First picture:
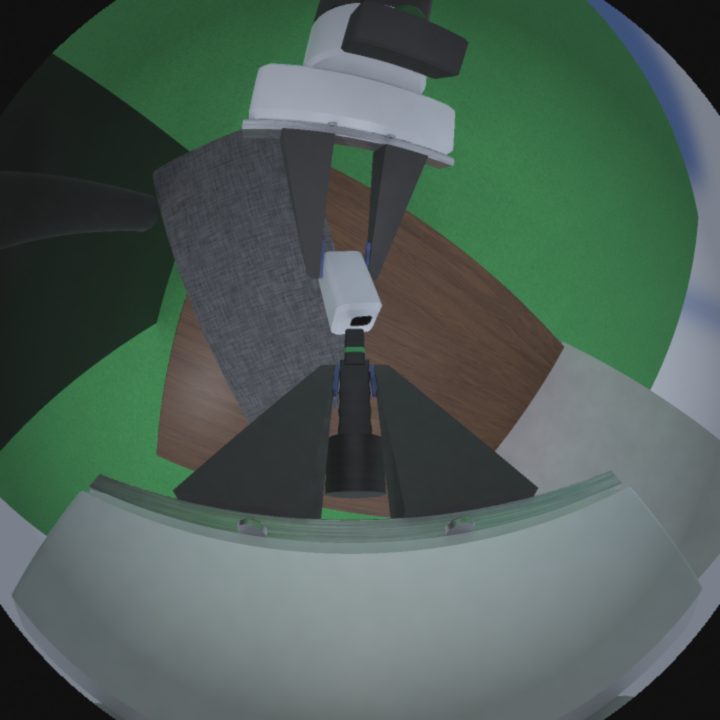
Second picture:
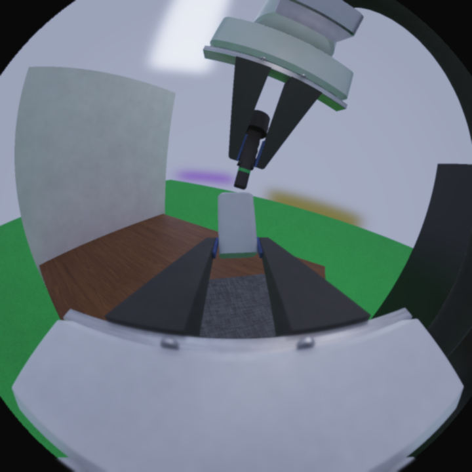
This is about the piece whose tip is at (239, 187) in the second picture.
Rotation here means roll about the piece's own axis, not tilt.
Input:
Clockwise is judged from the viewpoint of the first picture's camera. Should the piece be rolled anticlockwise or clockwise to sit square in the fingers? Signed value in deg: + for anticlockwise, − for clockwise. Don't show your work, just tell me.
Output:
0.0
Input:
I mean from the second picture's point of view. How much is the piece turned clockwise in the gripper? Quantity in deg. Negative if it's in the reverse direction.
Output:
0.0
